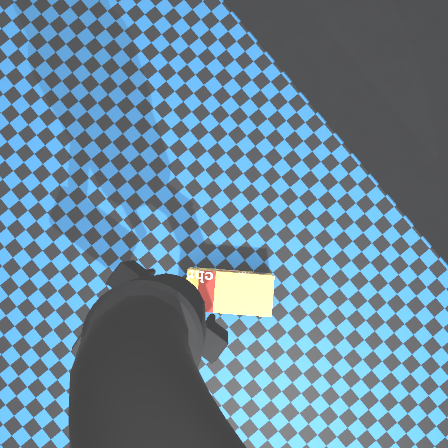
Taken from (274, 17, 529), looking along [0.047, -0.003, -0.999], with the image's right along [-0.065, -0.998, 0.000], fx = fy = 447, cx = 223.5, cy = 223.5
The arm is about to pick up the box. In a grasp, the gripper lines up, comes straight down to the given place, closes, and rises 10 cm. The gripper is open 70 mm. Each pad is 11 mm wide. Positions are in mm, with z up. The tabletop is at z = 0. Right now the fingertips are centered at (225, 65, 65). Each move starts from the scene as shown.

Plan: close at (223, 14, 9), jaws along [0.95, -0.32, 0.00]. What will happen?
It's held firmly, and lifts cleanly.

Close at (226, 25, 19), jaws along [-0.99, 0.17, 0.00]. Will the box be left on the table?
No.

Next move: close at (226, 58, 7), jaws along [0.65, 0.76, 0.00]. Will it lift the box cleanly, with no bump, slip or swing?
No

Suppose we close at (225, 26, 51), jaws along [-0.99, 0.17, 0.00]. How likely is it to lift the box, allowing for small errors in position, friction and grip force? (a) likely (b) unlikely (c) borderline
b

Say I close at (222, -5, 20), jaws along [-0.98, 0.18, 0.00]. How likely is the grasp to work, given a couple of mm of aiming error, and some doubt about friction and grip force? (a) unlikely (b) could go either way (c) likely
c

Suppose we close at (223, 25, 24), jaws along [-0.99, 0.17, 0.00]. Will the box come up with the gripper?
Yes.

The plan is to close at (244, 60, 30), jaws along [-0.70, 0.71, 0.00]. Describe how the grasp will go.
It slips out as the fingers close.

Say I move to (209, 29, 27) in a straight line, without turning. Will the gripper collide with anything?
Yes.

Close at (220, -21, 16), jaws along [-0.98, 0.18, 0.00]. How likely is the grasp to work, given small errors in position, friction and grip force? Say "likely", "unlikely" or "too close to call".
likely

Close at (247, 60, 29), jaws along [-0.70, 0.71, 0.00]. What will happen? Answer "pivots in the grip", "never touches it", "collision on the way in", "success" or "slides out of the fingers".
slides out of the fingers
